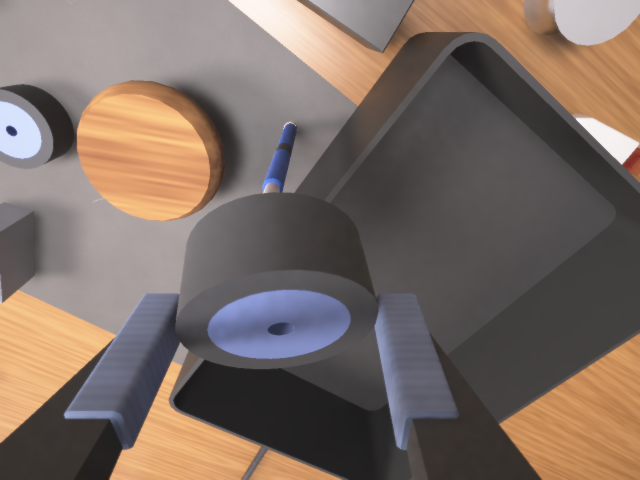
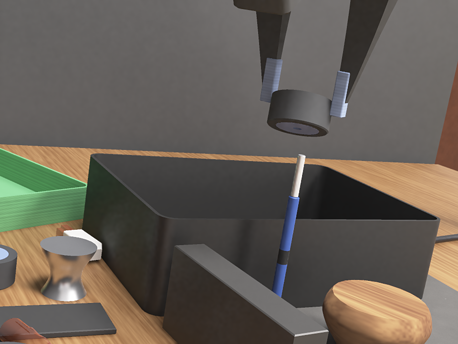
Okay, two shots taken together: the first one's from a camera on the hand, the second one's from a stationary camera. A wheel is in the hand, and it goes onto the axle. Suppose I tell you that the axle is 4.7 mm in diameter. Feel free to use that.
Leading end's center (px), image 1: (276, 253)
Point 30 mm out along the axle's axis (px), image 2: (310, 106)
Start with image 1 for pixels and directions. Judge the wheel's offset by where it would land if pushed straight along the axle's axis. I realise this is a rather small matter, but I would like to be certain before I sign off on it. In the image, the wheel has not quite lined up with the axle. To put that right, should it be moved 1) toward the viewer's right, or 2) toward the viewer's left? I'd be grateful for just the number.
2
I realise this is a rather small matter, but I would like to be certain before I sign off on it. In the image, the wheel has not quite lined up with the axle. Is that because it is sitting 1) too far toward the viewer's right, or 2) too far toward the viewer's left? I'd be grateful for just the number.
1
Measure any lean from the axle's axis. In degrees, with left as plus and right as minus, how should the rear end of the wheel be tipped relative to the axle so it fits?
+13°
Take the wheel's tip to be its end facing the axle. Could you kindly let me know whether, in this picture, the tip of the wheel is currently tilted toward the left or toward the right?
The tip is tilted toward the left.
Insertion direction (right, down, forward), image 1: [0.00, -0.49, 0.87]
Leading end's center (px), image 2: (297, 128)
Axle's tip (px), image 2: (301, 155)
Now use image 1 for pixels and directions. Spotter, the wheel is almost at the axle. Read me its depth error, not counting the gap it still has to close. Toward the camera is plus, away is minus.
+2.6 mm
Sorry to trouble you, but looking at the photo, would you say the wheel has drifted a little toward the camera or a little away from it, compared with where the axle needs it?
toward
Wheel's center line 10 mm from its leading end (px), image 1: (278, 291)
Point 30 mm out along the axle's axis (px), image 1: (239, 298)
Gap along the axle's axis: 15.4 mm
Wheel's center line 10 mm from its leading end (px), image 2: (300, 112)
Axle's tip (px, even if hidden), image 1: (261, 226)
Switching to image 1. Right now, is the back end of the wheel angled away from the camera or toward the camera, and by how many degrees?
Away from the camera, 17 degrees
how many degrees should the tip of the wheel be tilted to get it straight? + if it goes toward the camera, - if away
-17°
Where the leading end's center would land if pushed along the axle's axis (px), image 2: (292, 153)
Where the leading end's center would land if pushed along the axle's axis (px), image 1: (282, 222)
